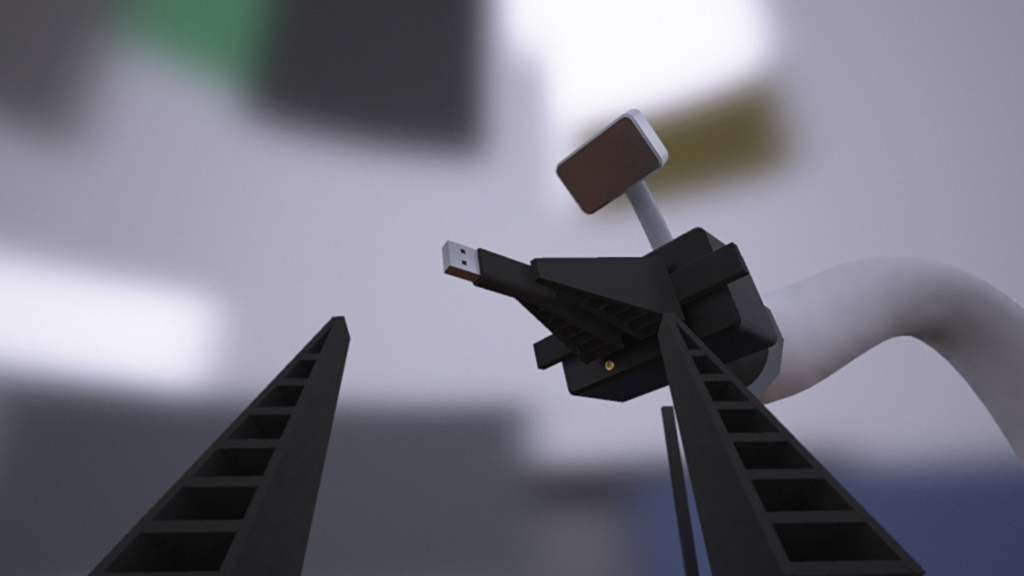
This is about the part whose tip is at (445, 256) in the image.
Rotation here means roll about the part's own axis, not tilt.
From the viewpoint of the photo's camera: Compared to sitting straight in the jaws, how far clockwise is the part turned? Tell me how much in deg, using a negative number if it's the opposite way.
-7
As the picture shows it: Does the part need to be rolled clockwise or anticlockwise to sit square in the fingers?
clockwise
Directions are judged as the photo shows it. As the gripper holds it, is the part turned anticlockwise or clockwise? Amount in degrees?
anticlockwise, 7 degrees
